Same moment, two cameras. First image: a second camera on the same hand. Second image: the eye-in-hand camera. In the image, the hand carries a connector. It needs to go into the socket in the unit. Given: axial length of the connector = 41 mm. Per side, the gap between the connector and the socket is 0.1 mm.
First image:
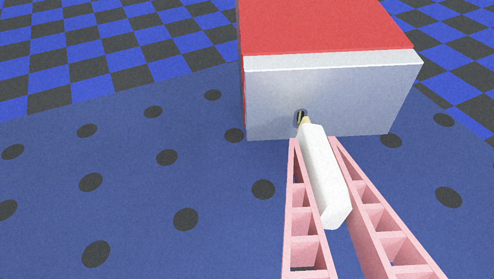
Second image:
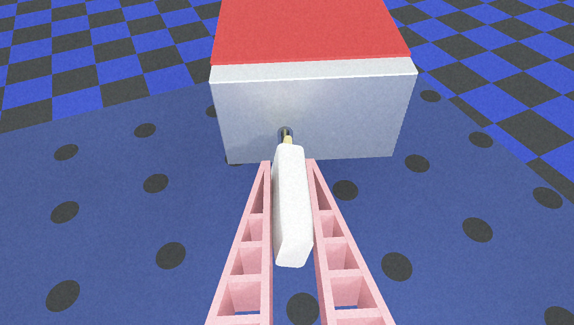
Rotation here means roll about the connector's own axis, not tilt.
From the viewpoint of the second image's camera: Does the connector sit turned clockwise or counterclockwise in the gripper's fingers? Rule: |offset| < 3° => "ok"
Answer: clockwise
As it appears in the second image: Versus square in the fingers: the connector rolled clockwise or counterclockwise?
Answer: clockwise
